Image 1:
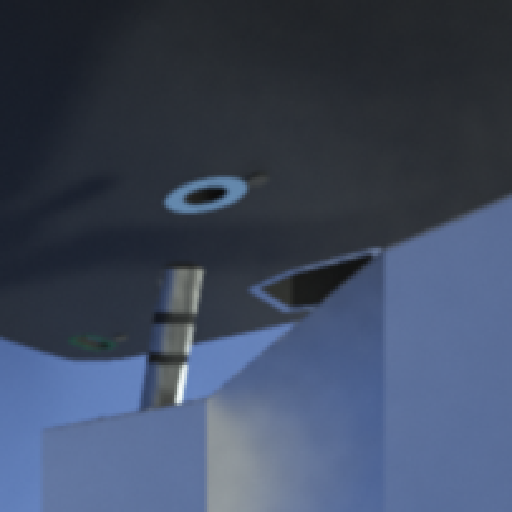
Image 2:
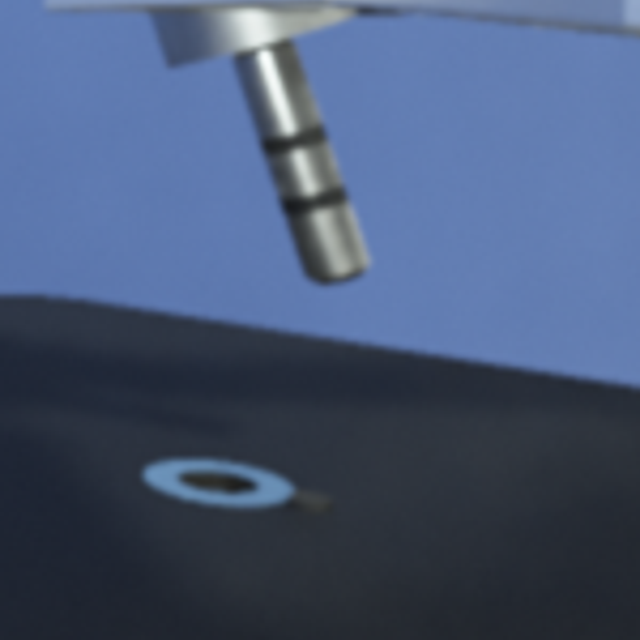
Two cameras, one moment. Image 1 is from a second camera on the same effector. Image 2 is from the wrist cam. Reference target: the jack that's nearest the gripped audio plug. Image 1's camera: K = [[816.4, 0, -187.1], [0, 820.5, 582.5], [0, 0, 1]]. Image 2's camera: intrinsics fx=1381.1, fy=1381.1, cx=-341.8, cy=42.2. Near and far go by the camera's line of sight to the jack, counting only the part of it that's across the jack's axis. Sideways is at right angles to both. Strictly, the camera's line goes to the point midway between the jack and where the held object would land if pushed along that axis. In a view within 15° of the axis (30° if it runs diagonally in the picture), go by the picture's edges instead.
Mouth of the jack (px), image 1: (205, 195)
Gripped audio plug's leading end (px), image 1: (182, 263)
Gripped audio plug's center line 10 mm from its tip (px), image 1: (163, 378)
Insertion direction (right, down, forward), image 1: [0.00, -1.00, 0.00]
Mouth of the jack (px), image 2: (217, 482)
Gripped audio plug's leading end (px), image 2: (340, 278)
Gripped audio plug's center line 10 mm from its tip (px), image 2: (282, 108)
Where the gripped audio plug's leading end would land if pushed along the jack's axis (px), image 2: (340, 455)
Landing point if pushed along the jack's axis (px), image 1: (182, 152)
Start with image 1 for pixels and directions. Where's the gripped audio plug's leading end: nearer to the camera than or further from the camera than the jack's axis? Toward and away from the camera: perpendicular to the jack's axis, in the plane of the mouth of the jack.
Nearer
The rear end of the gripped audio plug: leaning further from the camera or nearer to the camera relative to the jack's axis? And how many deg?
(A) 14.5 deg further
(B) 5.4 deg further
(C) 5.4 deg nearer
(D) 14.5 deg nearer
A
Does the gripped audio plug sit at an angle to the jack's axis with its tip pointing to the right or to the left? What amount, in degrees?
9.5 deg right
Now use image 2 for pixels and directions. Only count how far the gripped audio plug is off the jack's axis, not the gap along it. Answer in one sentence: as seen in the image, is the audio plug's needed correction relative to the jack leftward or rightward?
Its needed correction is leftward.
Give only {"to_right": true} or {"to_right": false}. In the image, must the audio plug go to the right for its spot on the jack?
{"to_right": false}
